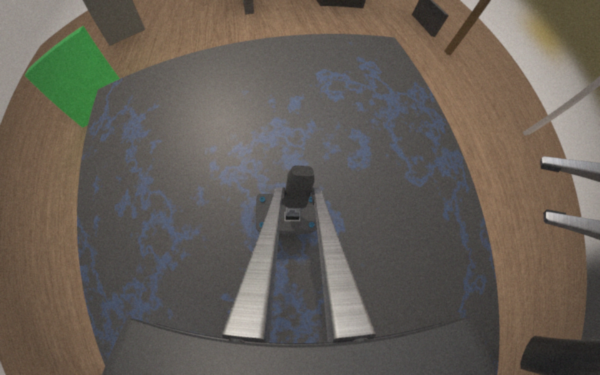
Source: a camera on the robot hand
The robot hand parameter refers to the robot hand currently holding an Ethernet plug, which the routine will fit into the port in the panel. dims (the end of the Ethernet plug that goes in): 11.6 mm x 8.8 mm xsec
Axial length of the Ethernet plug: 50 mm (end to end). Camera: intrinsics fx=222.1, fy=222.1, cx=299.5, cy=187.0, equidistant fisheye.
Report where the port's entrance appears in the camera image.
(292, 216)
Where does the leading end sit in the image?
(292, 213)
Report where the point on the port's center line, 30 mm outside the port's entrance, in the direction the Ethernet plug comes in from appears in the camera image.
(294, 209)
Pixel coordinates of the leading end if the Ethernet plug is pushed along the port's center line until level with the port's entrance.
(292, 214)
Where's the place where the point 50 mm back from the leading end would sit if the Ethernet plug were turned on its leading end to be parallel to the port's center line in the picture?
(297, 199)
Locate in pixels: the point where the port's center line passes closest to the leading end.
(292, 214)
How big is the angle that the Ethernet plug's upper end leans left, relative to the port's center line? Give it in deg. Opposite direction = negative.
-4
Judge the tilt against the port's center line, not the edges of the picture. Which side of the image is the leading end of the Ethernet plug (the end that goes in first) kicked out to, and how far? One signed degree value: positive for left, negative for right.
4°
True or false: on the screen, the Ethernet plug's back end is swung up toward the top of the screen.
True
